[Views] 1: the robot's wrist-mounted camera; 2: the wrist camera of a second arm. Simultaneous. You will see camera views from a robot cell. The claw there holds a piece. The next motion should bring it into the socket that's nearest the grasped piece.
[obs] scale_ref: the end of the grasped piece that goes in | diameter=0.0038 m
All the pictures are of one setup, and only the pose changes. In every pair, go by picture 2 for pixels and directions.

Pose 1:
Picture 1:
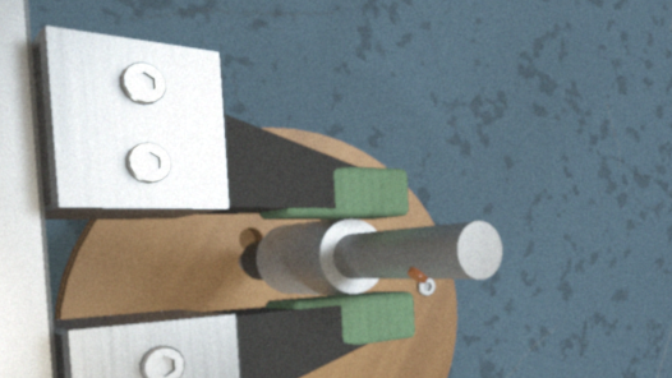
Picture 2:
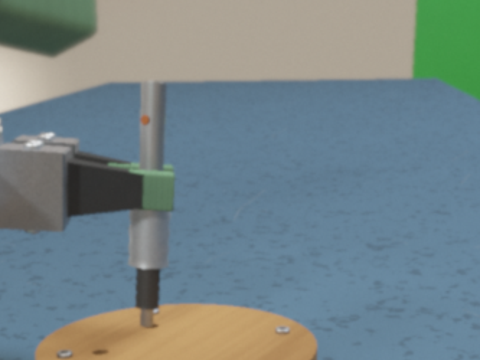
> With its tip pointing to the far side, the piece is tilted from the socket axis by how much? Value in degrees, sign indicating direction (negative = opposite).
-2

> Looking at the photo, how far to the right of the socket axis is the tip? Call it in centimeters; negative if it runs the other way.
-0.14
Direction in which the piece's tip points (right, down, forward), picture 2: [-0.06, 0.94, 0.34]
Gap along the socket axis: 0.15 cm

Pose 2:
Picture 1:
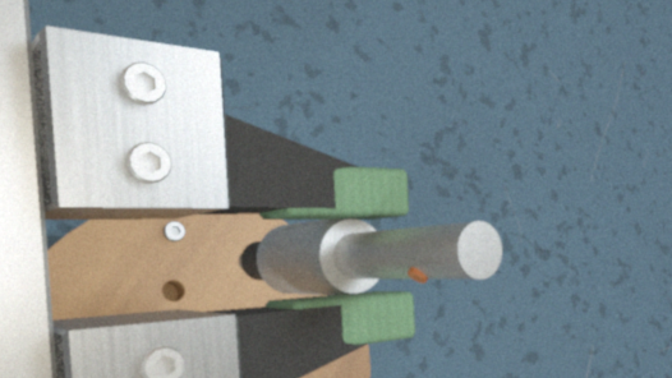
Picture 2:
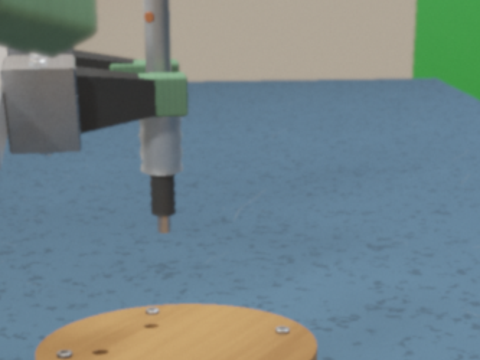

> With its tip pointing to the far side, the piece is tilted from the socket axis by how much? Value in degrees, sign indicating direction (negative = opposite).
8

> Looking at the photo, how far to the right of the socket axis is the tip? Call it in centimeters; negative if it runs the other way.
0.51
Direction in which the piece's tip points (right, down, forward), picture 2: [-0.01, 0.86, 0.52]
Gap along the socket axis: 2.73 cm
